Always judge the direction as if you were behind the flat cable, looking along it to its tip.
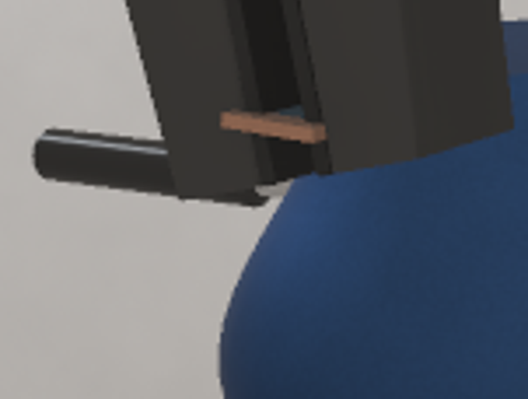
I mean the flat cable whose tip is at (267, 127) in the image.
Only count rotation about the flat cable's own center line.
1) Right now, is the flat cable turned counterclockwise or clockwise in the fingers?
counterclockwise
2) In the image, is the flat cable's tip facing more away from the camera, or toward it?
toward
